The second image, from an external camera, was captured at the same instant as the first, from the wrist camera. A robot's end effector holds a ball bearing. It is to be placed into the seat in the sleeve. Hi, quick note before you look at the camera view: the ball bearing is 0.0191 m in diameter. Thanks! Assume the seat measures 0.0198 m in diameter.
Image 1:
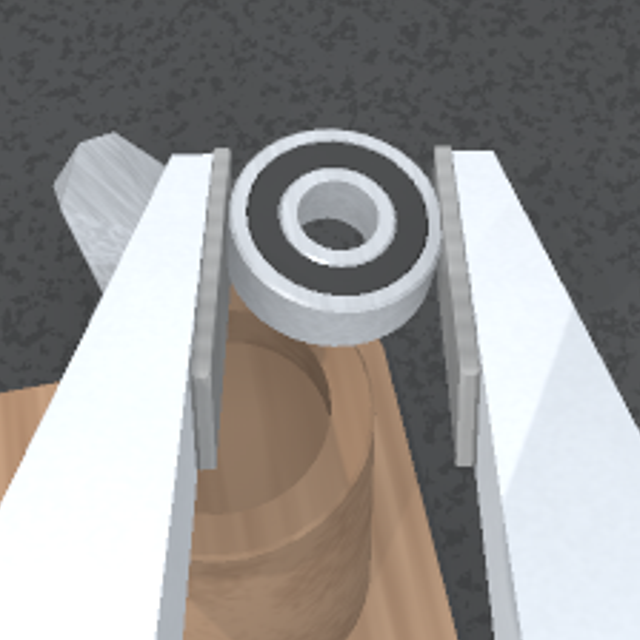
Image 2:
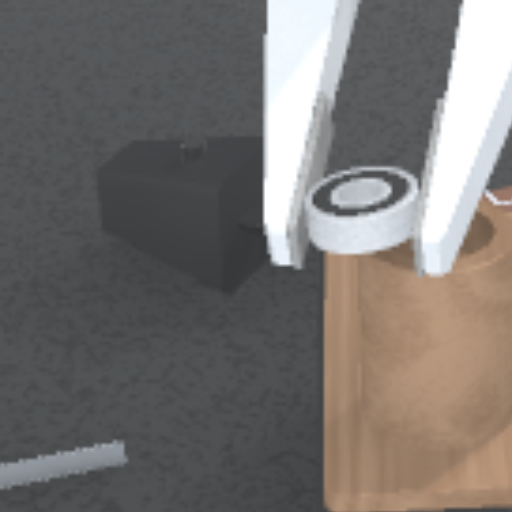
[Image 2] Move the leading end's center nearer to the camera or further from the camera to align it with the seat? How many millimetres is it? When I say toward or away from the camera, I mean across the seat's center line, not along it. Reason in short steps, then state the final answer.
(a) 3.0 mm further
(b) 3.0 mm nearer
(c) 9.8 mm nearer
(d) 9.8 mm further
Image 2: leading end at (366, 225), seat at (437, 231)
Image 1: leading end at (329, 251), seat at (220, 407)
Let g be the gap along the axis, d the offset away from image 2's camera, and s the offset to the right in image 2
s ≈ -11.8 mm
In image 2 it looks 1.2 mm out along the axis: 0.87 g + 0.49 d + 0.01 s = 1.2
In image 1 it looks 12.1 mm out along the axis: 0.45 g - 0.89 d - 0.02 s = 12.1
Solving: g = 7.0 mm, d = -9.8 mm
So: d
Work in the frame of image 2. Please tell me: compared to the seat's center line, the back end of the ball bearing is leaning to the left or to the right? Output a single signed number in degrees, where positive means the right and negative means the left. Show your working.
Leading end at (366, 225)
10 mm back along its center line: (357, 171)
If it were straight, that would be at (364, 171)
The difference has a component of 7.7 px to the left
At about 6.16 px/mm, that's 7.7 / 6.16 = 1.2 mm
Its back end leans asin(1.2 / 10) = 7° that way, so its leading end points to the right
So: -7
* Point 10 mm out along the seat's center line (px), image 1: (213, 353)
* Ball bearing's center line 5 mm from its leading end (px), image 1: (336, 222)
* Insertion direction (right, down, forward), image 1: [0.01, 0.66, 0.75]
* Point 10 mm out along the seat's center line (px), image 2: (436, 179)
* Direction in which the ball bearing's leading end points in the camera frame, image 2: [0.10, 0.88, 0.46]
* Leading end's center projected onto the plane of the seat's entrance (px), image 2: (367, 262)
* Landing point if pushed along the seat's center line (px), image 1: (330, 291)
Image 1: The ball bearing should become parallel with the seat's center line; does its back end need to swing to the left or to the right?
Left
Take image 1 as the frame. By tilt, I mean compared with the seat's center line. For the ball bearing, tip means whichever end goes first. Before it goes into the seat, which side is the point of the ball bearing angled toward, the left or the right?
It's angled toward the left.
